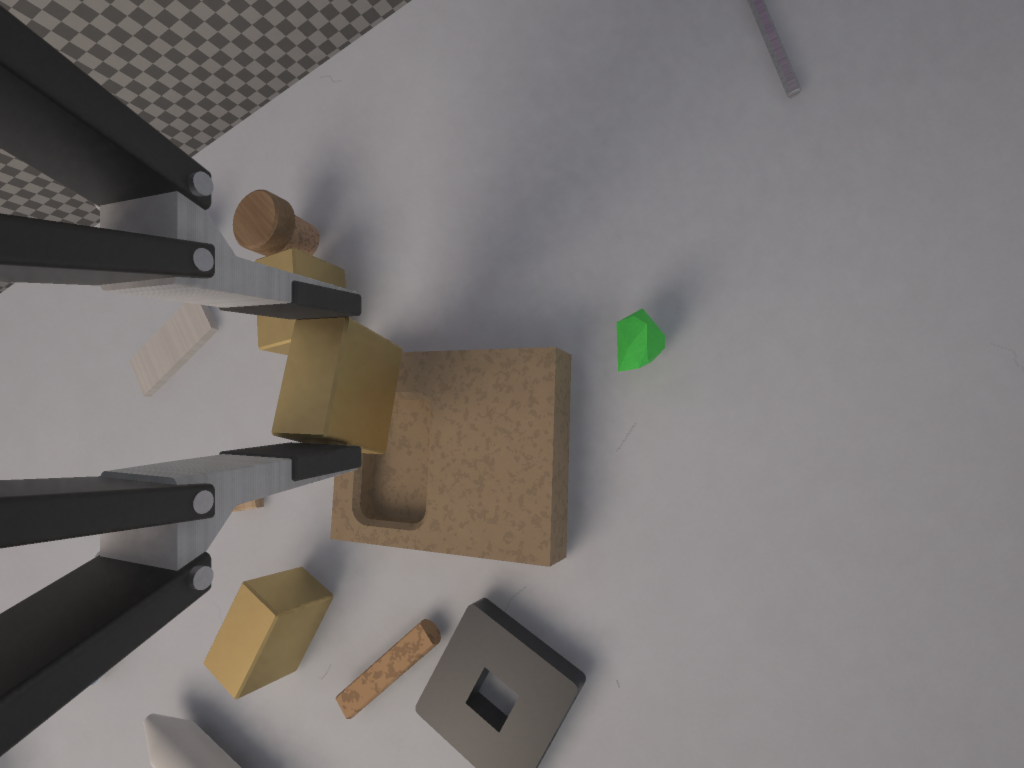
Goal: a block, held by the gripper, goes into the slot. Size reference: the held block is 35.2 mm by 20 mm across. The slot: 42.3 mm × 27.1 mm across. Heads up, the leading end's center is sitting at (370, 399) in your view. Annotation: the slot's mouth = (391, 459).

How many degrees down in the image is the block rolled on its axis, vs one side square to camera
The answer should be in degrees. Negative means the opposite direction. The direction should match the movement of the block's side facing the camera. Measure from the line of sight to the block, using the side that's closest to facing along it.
-17
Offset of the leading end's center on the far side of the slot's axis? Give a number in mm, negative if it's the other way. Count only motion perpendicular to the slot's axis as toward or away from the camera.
0
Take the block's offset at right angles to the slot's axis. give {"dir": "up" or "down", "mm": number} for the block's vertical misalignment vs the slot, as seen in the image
{"dir": "up", "mm": 20}
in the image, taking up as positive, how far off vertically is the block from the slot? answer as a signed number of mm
+20 mm
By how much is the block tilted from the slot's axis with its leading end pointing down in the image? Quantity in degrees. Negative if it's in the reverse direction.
10
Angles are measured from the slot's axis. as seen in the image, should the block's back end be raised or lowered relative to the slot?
it should be lowered.
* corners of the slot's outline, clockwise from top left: (363, 397), (428, 398), (422, 525), (355, 518)
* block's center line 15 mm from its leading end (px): (340, 387)
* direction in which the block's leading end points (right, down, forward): [0.38, 0.27, 0.88]
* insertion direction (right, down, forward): [0.39, 0.11, 0.91]
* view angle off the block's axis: 39 deg
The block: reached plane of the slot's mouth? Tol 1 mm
no
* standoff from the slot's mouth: 14 mm
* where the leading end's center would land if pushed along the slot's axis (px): (394, 402)
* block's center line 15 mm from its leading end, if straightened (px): (339, 395)
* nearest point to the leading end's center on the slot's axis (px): (366, 460)
